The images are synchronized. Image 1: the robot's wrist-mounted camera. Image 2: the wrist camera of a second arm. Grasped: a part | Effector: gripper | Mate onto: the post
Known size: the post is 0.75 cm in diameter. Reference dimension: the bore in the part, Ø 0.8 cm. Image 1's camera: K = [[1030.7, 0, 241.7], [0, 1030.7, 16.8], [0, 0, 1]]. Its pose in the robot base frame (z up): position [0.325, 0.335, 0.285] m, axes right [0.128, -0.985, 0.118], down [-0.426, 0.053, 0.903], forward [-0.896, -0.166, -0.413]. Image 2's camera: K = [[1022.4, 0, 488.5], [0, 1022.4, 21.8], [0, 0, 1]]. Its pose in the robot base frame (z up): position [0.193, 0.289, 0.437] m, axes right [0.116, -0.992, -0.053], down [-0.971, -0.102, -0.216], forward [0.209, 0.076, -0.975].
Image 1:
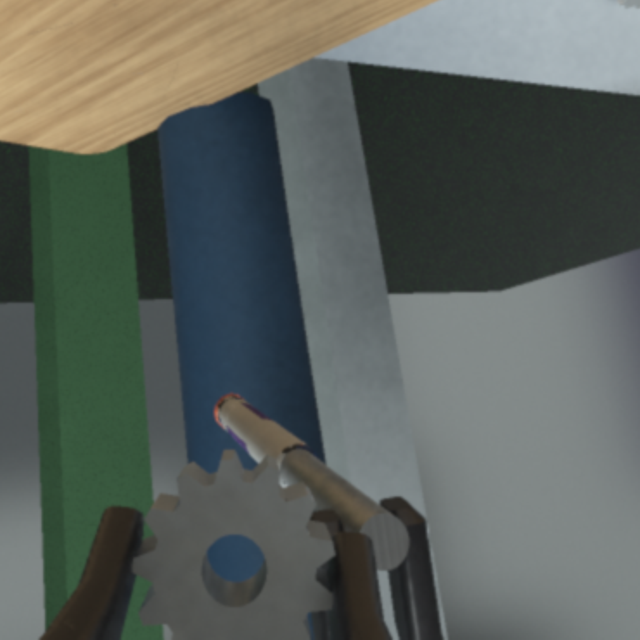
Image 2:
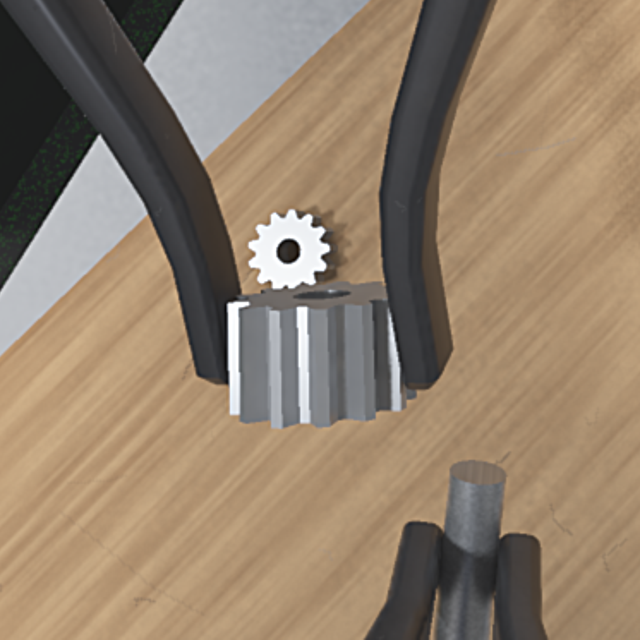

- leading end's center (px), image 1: [236, 549]
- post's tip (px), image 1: [383, 541]
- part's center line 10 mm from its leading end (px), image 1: [234, 563]
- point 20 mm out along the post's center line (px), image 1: [428, 580]
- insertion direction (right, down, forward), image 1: [-0.15, 0.25, 0.96]
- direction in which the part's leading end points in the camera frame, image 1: [0.01, 0.31, 0.95]
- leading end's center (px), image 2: [324, 402]
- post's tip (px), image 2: [478, 472]
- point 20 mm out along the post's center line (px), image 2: [494, 318]
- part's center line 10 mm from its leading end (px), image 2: [322, 326]
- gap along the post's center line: 5 mm
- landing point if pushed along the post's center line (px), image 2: [320, 441]
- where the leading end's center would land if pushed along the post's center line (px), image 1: [230, 539]
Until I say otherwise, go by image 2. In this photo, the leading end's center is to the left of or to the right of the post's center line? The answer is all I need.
left
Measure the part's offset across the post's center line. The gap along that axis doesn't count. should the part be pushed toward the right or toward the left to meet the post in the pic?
toward the right
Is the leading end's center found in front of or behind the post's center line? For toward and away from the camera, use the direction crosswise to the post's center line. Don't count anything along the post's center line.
behind
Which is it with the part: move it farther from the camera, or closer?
Move it closer to the camera, 6 mm.
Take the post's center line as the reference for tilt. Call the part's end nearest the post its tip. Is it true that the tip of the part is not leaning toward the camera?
No
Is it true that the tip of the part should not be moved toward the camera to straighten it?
Yes
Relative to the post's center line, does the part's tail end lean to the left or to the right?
left
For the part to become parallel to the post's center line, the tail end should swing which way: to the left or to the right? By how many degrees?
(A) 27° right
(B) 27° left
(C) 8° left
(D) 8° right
D
